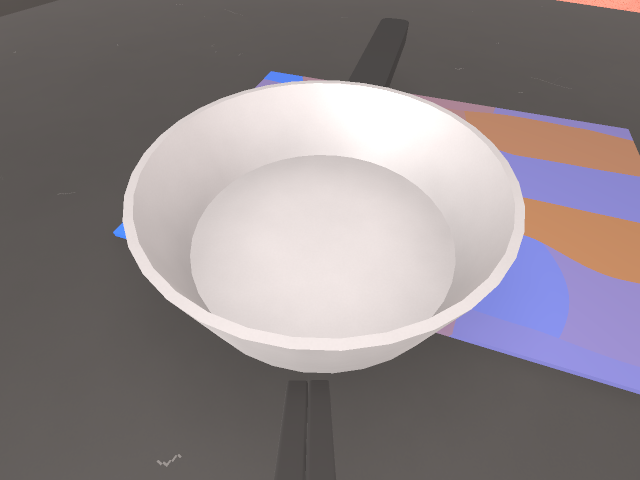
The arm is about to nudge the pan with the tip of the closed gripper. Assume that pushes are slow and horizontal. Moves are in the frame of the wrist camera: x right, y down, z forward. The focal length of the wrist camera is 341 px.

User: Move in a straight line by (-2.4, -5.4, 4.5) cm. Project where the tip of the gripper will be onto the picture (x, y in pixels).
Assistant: (253, 225)

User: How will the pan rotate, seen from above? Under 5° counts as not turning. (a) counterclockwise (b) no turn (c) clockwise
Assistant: c
